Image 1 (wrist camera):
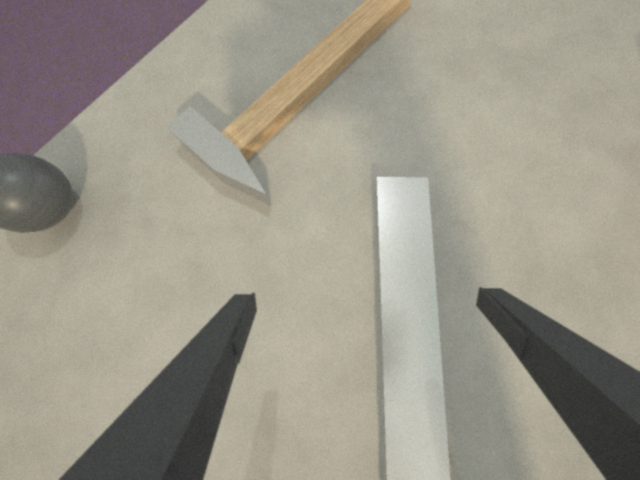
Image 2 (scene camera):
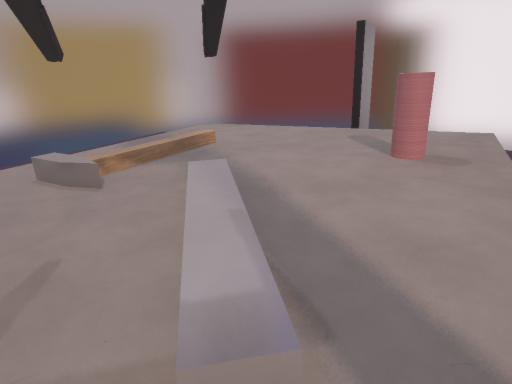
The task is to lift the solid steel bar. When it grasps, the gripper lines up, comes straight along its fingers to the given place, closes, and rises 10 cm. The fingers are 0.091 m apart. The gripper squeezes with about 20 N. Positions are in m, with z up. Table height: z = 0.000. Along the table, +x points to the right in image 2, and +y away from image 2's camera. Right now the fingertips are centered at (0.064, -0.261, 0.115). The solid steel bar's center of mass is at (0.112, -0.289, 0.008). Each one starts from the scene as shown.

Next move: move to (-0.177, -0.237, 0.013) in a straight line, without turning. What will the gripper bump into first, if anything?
The ball

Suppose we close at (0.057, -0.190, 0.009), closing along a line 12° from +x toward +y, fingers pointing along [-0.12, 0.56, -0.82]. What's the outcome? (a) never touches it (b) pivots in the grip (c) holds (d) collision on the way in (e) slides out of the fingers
d

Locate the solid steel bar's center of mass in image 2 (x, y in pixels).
(215, 215)
